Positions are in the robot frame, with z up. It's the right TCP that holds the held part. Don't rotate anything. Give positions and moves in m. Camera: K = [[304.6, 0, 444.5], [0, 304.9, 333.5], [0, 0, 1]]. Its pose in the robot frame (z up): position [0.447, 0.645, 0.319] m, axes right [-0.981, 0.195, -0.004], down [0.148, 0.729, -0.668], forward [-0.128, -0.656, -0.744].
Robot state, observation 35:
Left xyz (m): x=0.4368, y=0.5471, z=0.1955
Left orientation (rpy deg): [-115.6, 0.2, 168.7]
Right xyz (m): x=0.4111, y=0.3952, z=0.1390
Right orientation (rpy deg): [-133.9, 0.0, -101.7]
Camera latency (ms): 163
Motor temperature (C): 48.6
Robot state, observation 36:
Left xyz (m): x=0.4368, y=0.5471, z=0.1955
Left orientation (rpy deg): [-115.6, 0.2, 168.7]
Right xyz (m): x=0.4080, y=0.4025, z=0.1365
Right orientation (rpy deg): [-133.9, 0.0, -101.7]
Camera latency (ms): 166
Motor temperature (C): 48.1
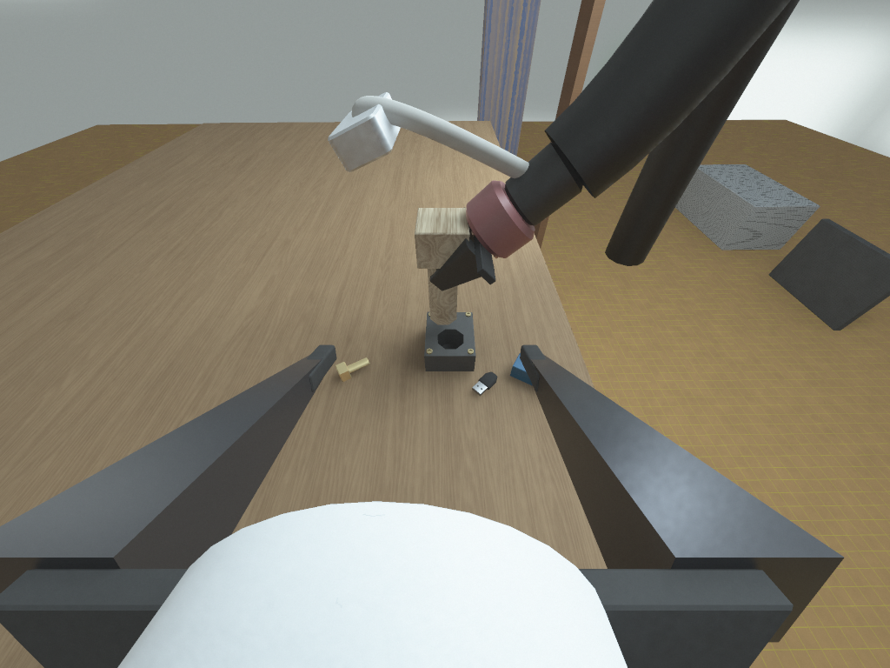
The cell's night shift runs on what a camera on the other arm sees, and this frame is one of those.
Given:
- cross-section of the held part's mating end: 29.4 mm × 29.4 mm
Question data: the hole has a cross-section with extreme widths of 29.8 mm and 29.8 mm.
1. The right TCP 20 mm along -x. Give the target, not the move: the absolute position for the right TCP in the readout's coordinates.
x=0.3880, y=0.4025, z=0.1365
